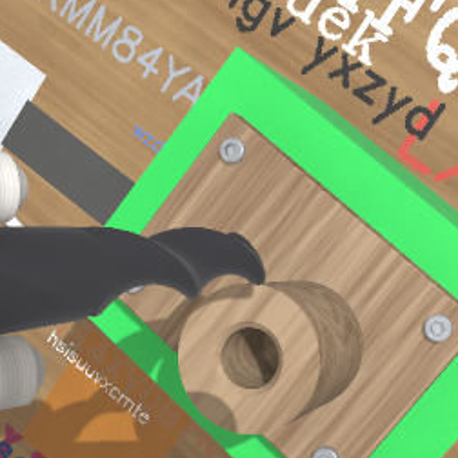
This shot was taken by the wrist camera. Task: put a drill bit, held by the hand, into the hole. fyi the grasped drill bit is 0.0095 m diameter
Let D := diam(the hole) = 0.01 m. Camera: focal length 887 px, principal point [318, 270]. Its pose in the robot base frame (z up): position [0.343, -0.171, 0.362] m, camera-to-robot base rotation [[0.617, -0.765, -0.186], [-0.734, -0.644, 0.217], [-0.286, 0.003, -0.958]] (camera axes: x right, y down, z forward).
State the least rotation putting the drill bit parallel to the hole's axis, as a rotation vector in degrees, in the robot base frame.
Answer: [-1, 2, 0]

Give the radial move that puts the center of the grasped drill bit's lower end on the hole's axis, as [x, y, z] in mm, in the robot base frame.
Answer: [-14.1, -8.1, 0.0]

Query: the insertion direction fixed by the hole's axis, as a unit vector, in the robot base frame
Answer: [0.00, 0.00, -1.00]

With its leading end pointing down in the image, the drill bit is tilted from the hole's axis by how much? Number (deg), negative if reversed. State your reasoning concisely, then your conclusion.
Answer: Leading end at [245, 258]
50 mm back along its center line: [55, 275]
If it were straight, that would be at [57, 253]
The difference has a component of 21.3 px down in the image
At about 10.31 px/mm, that's 21.3 / 10.31 = 2.1 mm
Its tail end leans asin(2.1 / 50) = 2° that way, so its leading end points up in the image
Answer: -2

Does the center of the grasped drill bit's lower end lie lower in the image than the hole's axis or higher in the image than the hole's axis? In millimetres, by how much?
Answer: Higher, 15.5 mm

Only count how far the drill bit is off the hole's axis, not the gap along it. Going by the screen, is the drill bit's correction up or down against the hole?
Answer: The correction is down on the screen.

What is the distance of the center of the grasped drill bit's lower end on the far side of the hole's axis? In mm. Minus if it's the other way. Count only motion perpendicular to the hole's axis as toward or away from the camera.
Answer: -4.9

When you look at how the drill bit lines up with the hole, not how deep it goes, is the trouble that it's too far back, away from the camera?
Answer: No

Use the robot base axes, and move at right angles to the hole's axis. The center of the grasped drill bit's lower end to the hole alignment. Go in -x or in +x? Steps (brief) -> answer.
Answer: Move down in the image ≈ 15.5 mm, along [-0.67, -0.74, 0.00]
Move away from the camera ≈ 4.9 mm, along [-0.74, 0.67, 0.00]
x: 15.5 × -0.67 + 4.9 × -0.74 = -14.0 mm
Answer: -x

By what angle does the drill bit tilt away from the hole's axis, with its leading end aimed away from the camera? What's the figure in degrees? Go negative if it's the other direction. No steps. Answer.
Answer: -1

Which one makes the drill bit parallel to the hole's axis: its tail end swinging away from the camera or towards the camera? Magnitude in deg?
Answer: Towards, 1 degree

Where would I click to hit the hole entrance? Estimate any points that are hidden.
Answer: [247, 358]

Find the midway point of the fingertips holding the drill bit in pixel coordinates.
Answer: [15, 278]

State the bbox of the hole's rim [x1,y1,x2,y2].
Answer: [218, 327, 276, 390]

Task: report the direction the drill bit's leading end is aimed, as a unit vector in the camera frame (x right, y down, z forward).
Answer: [0.29, -0.05, 0.96]

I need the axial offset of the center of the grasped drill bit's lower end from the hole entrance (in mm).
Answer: 8.2 mm

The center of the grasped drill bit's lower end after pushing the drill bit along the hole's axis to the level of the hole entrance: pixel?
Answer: [264, 259]

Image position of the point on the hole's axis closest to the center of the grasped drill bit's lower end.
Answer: [227, 364]
